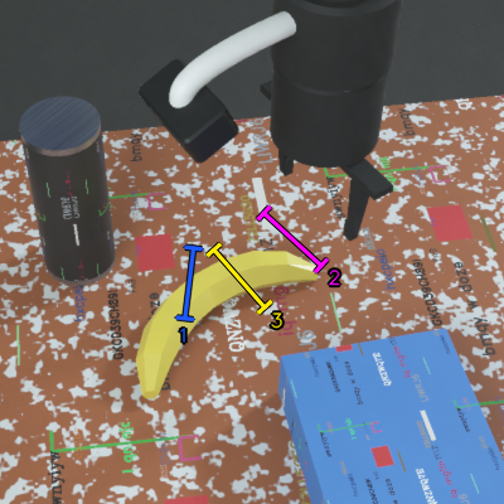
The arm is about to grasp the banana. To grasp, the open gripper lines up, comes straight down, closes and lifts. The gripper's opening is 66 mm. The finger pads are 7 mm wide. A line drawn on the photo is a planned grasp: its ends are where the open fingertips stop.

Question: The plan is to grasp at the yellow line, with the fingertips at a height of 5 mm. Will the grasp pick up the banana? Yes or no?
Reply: Yes
